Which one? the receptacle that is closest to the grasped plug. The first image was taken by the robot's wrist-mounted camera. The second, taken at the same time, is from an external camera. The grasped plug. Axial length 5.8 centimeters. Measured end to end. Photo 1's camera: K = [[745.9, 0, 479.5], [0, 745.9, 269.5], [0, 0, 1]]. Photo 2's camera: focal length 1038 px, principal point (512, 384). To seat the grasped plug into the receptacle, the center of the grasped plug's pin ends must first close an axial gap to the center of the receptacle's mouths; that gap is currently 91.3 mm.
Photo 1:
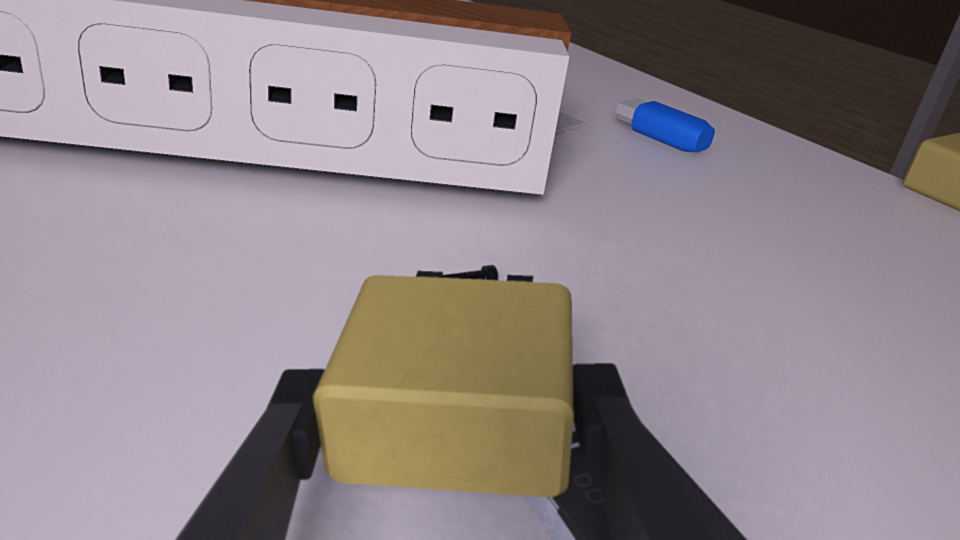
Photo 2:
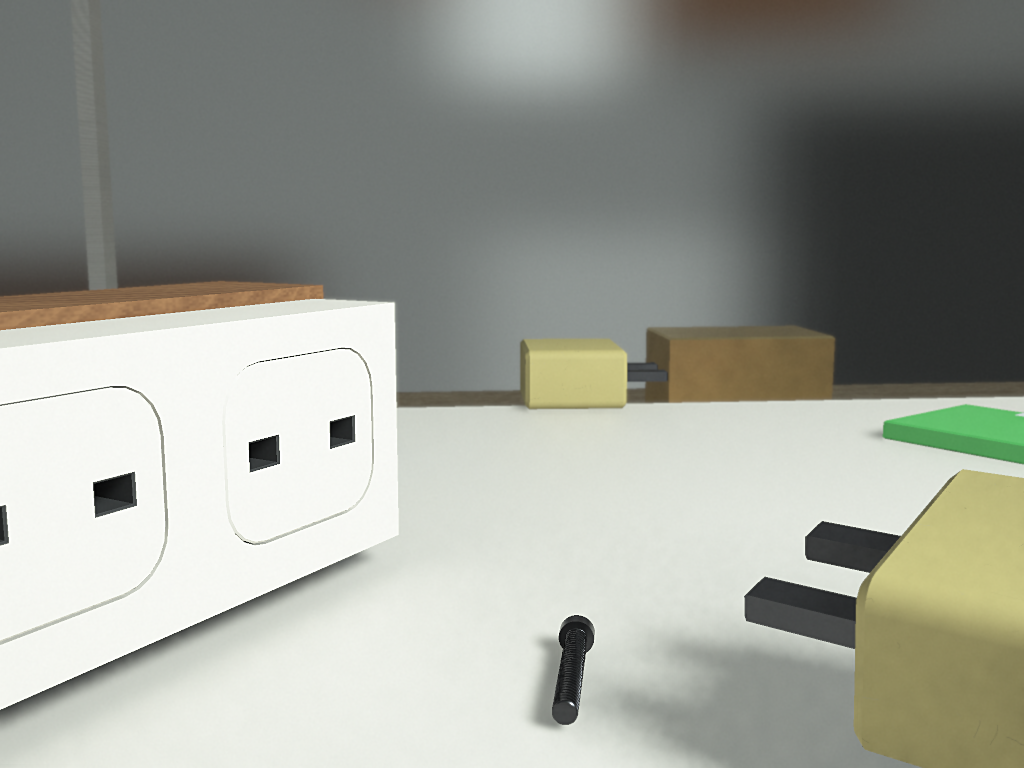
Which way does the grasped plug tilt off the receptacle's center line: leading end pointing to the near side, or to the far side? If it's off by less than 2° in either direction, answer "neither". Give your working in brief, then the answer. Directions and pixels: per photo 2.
Leading end at (783, 566)
30 mm back along its center line: (1002, 615)
If it were straight, that would be at (1007, 604)
The difference has a component of 1.8 px to the near side
At about 0.54 px/mm, that's 1.8 / 0.54 = 3.3 mm
Its tail end leans asin(3.3 / 30) = 6° that way, so its leading end points to the far side
Final answer: Far side

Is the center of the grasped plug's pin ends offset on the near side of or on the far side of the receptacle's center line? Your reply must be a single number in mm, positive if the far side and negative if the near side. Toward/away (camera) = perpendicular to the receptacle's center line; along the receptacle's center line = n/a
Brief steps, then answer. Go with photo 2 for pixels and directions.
Photo 2: leading end at (783, 566), receptacle at (305, 442)
Photo 1: leading end at (475, 279), receptacle at (473, 117)
Let g be the gap along the axis, d the offset away from photo 2's camera, and s the offset downward in photo 2
s ≈ 8.5 mm
In photo 2 it looks 71.3 mm out along the axis: 0.76 g + 0.65 d - 0.02 s = 71.3
In photo 1 it looks -1.1 mm across the axis (right is positive): 0.89 d - 0.45 s = -1.1
Solving: g = 91.4 mm, d = 3.1 mm
Final answer: 3.1

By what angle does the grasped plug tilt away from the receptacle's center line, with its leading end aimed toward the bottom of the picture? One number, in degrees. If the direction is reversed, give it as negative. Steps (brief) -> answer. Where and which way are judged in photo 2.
Leading end at (783, 566)
30 mm back along its center line: (1002, 615)
If it were straight, that would be at (1007, 604)
The difference has a component of 11.0 px toward the bottom of the picture
At about 7.66 px/mm, that's 11.0 / 7.66 = 1.4 mm
Its tail end leans asin(1.4 / 30) = 3° that way, so its leading end points toward the top of the picture
Final answer: -3

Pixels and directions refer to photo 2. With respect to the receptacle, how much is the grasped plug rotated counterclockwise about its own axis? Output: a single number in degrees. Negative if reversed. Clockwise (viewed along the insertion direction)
8

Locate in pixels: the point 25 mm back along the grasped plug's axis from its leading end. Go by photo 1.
(463, 339)

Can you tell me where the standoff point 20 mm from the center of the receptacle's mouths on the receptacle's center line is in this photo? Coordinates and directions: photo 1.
(474, 138)

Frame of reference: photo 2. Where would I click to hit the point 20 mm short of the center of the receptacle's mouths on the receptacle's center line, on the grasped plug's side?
(390, 453)

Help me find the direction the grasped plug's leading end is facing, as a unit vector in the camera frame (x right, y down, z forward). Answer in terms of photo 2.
[-0.80, -0.11, 0.59]

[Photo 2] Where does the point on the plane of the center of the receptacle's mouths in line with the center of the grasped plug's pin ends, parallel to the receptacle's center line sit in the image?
(308, 488)

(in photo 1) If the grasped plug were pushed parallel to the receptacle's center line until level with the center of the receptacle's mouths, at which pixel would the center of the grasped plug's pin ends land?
(471, 142)
